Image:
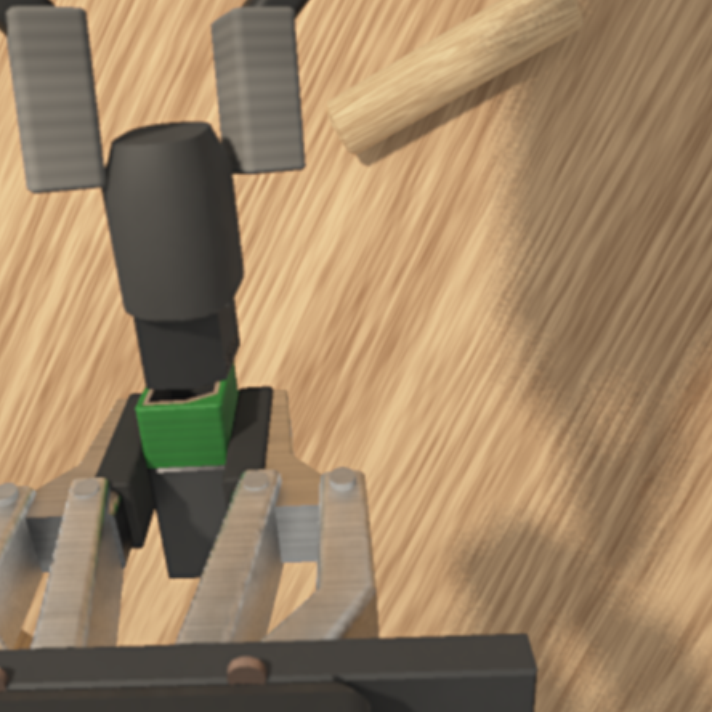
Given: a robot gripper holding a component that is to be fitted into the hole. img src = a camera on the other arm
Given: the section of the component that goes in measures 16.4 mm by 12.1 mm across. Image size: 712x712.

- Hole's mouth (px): (187, 378)
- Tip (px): (197, 363)
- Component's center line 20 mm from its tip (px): (179, 246)
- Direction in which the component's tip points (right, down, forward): [0.09, 0.93, 0.37]
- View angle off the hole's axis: 61°
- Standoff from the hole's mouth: 16 mm
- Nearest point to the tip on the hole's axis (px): (175, 304)
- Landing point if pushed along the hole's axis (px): (210, 448)
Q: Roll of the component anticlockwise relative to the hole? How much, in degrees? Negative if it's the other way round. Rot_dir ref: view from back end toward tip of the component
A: -4
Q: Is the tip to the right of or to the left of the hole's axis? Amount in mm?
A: Right, 2 mm
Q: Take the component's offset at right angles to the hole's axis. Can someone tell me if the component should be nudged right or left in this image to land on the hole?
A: It should be nudged left.
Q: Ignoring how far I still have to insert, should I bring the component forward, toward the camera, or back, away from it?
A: I should bring it back.
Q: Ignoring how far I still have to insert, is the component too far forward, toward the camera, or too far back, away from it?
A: It's too far forward.
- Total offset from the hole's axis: 25 mm
